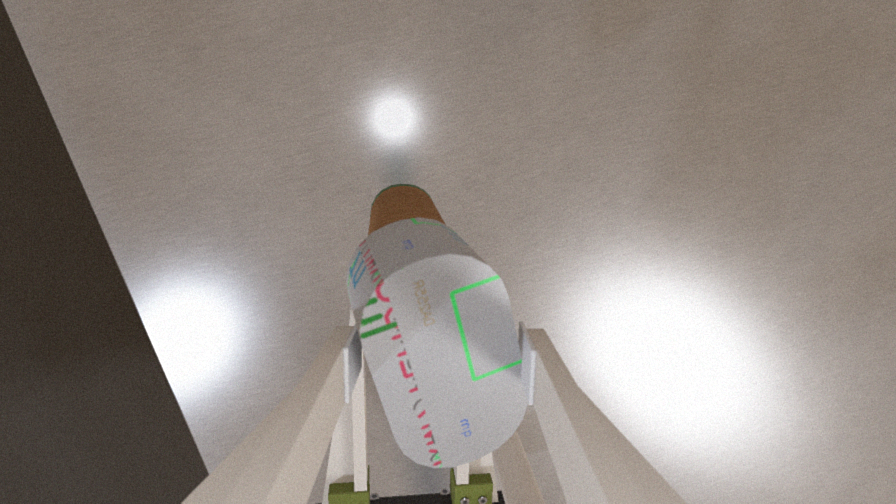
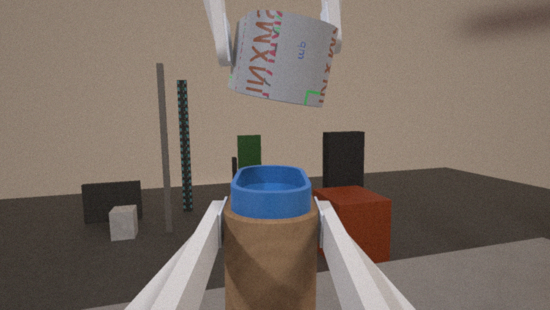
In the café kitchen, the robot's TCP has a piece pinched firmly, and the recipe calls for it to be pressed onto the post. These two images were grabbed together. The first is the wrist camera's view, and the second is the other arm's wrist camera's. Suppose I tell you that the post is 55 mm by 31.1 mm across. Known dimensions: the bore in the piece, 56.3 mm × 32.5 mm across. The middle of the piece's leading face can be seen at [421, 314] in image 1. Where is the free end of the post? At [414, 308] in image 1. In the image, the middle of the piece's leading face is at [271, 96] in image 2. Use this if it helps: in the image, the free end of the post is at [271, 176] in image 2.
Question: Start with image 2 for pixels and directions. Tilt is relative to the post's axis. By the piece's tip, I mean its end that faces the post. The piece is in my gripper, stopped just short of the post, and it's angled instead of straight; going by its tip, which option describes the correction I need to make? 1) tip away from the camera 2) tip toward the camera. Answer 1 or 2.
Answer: 2
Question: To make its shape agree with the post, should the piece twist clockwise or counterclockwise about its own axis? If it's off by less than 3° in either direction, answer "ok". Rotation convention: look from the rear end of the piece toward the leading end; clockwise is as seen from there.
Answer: clockwise
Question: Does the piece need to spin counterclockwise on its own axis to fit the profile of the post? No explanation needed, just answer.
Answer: no
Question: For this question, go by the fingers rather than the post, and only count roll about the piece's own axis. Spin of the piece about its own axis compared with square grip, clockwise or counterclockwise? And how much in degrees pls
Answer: counterclockwise, 15°
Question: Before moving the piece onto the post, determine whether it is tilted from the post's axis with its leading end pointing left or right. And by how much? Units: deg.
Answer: left, 10°
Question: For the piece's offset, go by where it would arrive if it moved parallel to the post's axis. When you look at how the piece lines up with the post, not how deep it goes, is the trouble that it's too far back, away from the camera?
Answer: Yes
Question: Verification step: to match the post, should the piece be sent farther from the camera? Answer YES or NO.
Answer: NO
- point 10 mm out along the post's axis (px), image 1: [416, 319]
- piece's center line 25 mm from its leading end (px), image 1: [445, 359]
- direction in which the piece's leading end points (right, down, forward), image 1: [-0.28, -0.33, 0.90]
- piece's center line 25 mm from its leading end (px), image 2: [281, 38]
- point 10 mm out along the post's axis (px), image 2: [271, 152]
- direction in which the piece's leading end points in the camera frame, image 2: [-0.17, 0.96, 0.21]
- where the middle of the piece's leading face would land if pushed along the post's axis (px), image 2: [270, 170]
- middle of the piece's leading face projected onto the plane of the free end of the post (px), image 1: [414, 278]
